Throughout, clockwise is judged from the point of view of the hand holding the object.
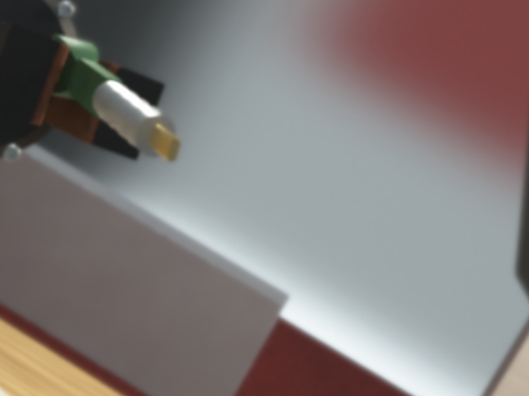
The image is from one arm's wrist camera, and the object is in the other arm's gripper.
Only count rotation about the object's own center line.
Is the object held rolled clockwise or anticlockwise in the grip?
clockwise
